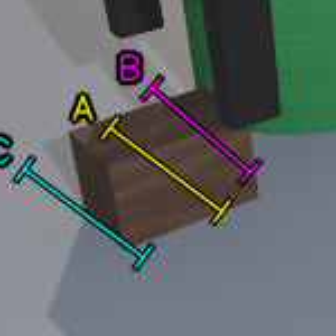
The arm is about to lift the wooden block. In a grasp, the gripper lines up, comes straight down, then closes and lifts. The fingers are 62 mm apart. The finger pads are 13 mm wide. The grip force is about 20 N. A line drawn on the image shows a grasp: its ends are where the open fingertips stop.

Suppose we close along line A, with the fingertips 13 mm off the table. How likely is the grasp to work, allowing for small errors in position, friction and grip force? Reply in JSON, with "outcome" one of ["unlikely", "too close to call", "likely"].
{"outcome": "likely"}
